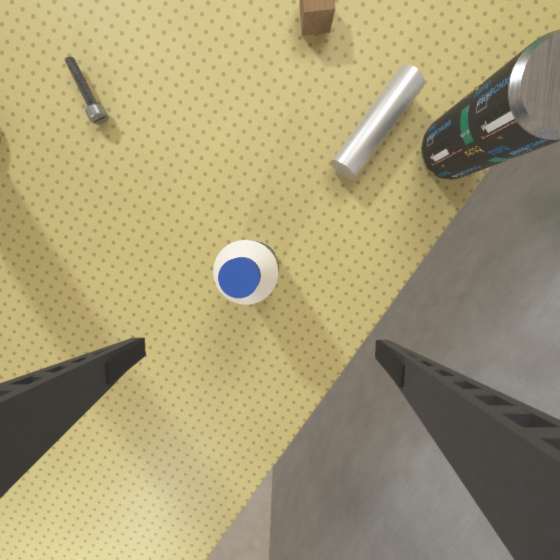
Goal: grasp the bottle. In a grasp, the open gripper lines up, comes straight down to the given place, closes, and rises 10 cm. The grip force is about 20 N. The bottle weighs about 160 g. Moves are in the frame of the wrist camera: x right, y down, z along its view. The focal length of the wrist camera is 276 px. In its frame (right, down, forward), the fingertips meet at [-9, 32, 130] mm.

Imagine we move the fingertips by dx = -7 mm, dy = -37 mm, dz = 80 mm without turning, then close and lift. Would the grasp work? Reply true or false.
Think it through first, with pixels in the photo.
Open fingertips: [187, 272] and [328, 273]
Their height above the table: 103 mm
Way in: clear.
The fingers overlap it by 22 mm from their tips.
Width at the pads: 30 mm
Once gripped, the pads press on it about 20° from head-on.
Weight: about 160 g
Center of mass: [250, 269], 1 mm horizontally from the middle of where it's gripped
The pads can hold that.
Answer: true

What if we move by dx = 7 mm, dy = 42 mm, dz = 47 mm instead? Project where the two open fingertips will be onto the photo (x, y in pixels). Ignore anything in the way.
[192, 394] and [361, 395]

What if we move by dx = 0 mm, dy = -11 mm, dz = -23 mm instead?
[117, 333] and [395, 335]
